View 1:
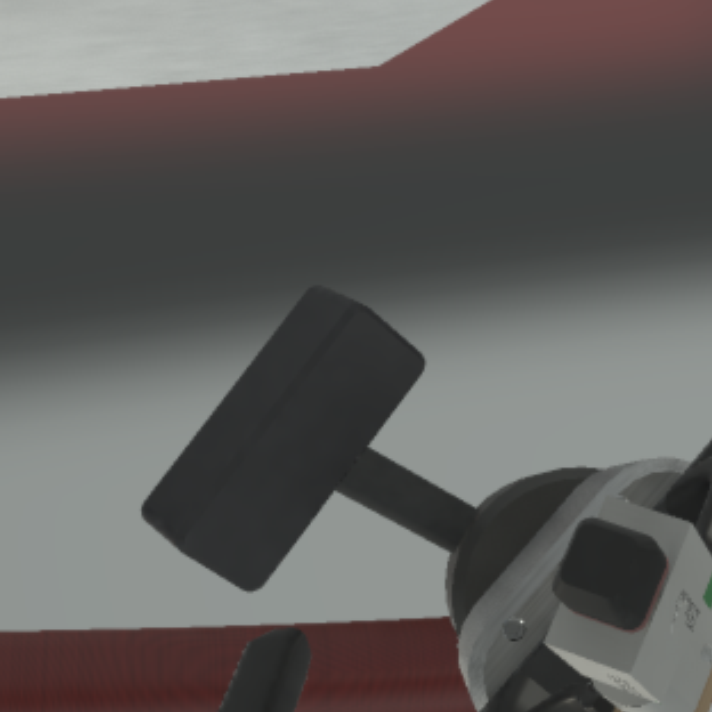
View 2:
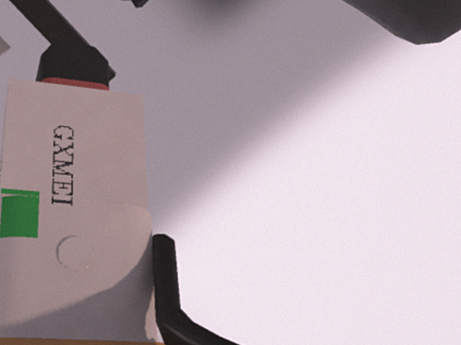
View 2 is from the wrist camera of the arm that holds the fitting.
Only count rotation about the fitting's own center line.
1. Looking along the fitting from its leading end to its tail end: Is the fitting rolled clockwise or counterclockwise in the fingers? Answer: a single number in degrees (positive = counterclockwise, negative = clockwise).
19
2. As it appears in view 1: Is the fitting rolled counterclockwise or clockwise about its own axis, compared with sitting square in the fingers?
Counterclockwise
